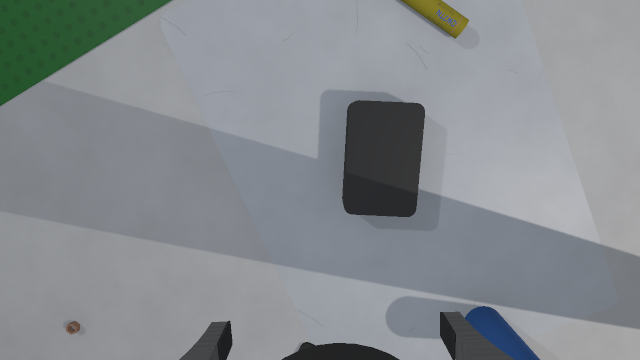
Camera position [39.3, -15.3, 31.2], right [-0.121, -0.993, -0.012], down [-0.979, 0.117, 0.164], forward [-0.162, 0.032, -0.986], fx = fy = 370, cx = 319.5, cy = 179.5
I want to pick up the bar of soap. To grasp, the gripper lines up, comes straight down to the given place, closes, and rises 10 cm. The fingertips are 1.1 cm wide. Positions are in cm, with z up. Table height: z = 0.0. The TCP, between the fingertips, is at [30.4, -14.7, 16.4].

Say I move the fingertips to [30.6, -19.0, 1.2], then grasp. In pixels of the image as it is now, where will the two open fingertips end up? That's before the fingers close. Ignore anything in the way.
[326, 220] and [435, 215]

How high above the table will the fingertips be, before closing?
1.2 cm

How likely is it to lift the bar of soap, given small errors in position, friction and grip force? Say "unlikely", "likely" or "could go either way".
unlikely
